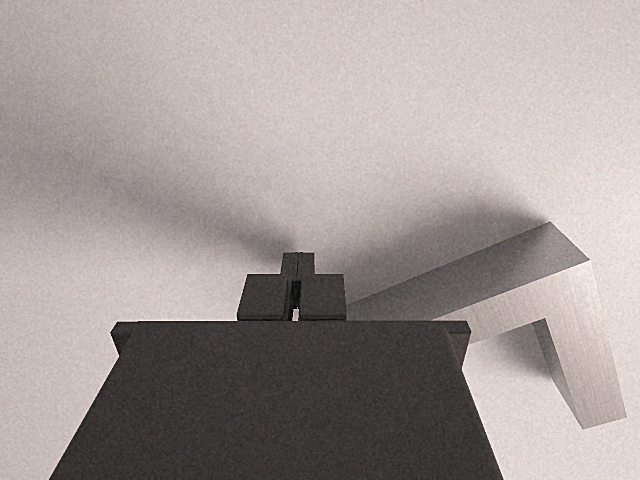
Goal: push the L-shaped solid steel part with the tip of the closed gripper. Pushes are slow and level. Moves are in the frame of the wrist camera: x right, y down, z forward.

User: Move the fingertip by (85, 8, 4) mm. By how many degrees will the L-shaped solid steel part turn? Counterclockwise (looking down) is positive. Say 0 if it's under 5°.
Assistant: 0

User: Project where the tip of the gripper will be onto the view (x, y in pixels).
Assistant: (490, 282)

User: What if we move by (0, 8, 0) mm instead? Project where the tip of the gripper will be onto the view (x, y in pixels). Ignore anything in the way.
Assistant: (299, 284)
